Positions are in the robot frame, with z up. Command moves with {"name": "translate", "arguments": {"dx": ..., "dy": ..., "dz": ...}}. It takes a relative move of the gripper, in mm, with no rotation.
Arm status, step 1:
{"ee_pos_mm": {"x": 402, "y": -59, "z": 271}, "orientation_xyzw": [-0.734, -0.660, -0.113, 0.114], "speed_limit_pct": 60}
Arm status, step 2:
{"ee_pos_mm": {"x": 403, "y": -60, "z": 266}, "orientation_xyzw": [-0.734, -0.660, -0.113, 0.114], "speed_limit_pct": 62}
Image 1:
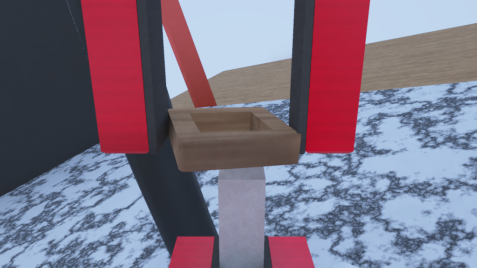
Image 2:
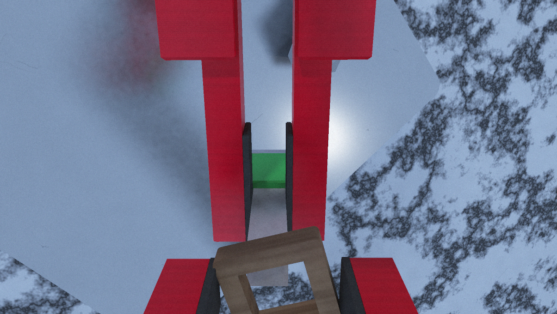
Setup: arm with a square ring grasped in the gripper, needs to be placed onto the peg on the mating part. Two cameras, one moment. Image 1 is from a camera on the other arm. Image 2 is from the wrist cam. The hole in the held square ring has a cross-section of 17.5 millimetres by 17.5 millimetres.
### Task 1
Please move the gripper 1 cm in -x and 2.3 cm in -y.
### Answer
{"name": "translate", "arguments": {"dx": -10, "dy": -23, "dz": 0}}
